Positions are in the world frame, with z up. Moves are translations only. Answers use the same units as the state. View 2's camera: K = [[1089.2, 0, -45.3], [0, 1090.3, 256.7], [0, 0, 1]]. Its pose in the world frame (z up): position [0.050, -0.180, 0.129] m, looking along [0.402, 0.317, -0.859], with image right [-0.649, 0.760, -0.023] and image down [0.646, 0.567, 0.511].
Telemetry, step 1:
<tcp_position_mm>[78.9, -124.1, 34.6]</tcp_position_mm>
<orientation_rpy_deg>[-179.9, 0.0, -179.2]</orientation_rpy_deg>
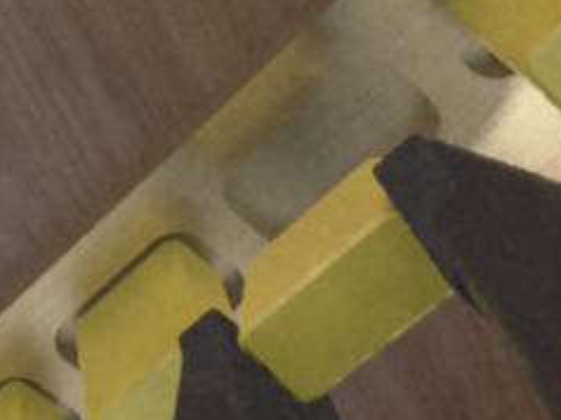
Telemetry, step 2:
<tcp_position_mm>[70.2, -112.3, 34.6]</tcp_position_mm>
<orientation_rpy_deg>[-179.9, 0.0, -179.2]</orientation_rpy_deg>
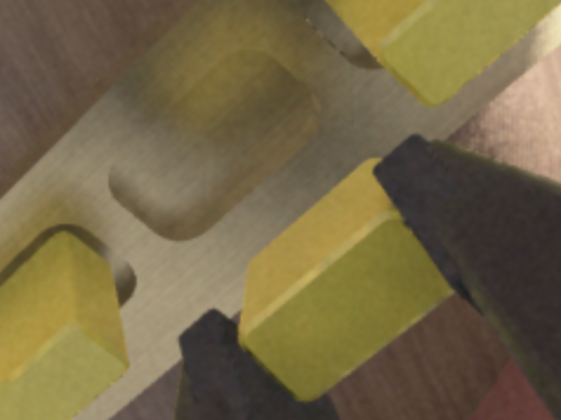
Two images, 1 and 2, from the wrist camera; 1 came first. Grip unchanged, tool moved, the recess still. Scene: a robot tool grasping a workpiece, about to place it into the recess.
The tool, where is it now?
[70.2, -112.3, 34.6]

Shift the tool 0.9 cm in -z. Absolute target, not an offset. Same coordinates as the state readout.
[70.2, -112.3, 25.6]

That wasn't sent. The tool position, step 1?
[78.9, -124.1, 34.6]
